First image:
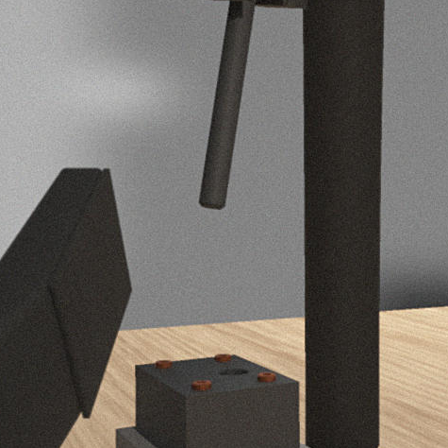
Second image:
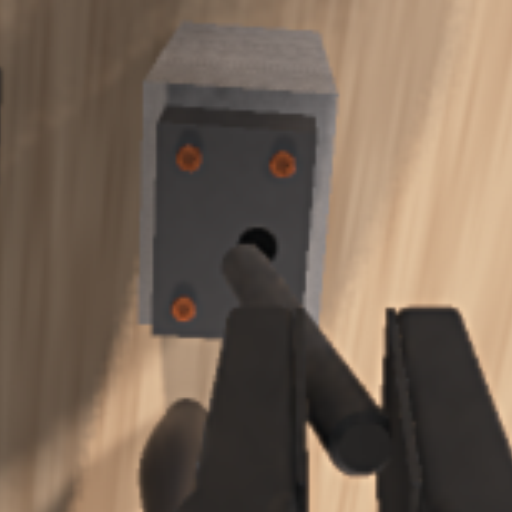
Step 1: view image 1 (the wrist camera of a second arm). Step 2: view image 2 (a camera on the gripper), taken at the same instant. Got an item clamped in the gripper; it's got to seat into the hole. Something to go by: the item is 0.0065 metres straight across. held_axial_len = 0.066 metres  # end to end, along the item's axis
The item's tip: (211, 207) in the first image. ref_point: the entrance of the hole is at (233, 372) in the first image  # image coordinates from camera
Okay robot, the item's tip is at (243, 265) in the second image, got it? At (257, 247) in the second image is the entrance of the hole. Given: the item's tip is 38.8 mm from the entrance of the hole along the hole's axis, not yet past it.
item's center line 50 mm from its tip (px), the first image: (241, 11)
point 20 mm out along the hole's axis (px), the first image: (232, 287)
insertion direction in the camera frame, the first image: [0.00, 1.00, 0.02]
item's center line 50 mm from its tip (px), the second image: (325, 388)
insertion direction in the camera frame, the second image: [0.00, -0.38, 0.93]
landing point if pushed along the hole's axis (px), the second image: (248, 198)
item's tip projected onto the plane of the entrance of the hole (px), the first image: (212, 366)
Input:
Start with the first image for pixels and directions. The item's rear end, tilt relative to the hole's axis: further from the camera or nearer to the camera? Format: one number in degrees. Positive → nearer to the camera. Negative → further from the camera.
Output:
-6.9
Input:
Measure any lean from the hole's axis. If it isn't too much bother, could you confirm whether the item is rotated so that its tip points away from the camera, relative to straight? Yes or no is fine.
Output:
No
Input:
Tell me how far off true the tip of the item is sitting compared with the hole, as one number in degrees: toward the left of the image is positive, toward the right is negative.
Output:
8.8°
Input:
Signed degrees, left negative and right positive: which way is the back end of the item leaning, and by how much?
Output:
+8.8°
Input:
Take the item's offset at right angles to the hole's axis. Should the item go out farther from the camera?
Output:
No
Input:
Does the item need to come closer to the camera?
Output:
Yes.
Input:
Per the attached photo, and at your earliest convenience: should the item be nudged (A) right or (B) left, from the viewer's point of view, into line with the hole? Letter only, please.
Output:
A
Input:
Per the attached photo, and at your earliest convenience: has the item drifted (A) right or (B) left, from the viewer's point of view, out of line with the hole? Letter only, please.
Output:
B
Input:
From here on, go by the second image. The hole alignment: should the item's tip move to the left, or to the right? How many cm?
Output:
right, 0.14 cm
